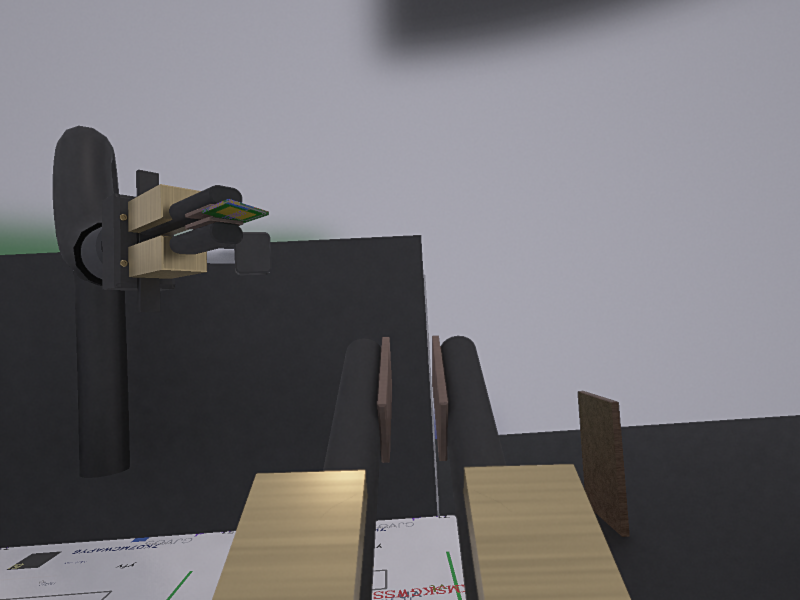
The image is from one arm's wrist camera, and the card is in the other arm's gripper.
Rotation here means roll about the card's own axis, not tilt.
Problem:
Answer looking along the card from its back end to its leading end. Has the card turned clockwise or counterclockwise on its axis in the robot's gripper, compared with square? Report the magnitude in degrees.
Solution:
counterclockwise, 8°
